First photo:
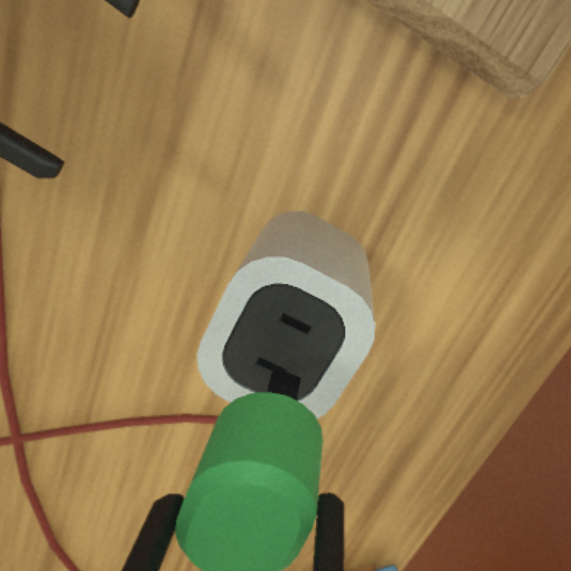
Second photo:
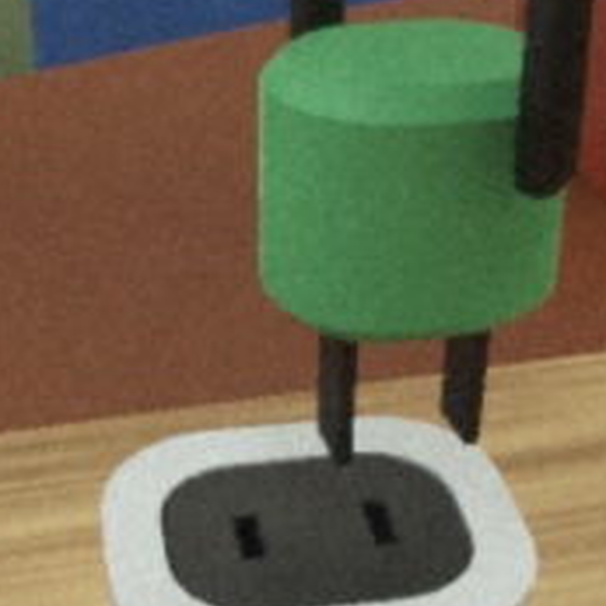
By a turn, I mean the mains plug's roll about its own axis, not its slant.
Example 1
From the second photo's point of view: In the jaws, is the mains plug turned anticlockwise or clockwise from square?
Clockwise
